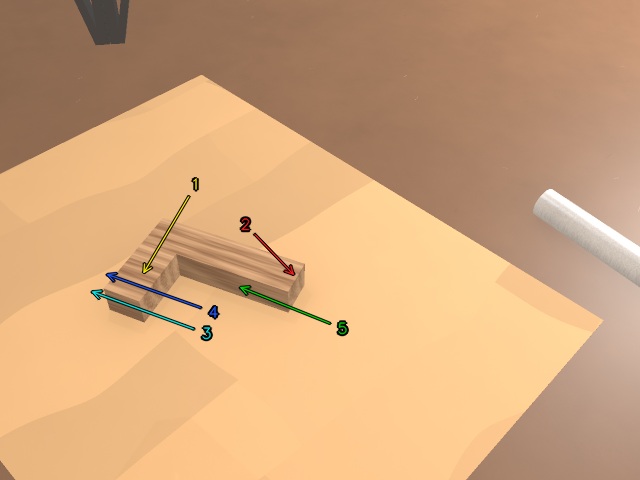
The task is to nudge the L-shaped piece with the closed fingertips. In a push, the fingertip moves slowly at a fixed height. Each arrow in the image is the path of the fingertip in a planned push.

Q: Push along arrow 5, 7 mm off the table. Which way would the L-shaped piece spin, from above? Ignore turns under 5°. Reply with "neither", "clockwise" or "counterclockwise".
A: neither
